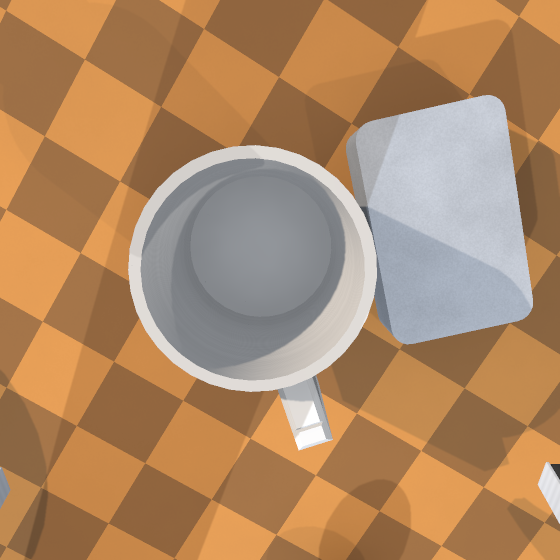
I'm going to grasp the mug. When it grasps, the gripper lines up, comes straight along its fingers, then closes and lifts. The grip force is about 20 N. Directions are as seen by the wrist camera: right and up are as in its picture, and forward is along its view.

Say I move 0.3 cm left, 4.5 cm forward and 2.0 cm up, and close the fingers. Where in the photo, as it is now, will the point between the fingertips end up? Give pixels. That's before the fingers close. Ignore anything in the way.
(267, 345)

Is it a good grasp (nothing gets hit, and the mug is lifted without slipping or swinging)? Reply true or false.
false

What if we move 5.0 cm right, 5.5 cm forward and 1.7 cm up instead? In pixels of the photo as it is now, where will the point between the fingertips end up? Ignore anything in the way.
(434, 351)

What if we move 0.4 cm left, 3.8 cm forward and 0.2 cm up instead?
(262, 412)
